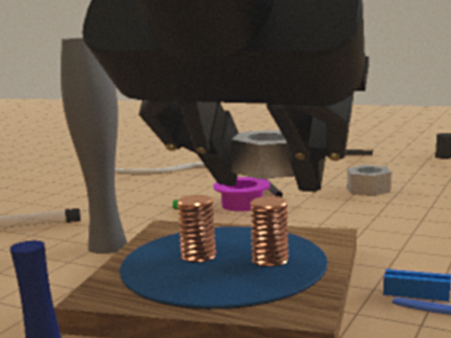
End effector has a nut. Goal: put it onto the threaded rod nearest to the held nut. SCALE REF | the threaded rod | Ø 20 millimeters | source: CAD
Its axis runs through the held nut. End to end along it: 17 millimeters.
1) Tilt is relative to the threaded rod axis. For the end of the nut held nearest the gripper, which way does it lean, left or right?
right
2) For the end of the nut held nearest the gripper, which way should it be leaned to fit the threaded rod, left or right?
left
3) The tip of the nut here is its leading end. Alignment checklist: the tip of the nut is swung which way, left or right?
left
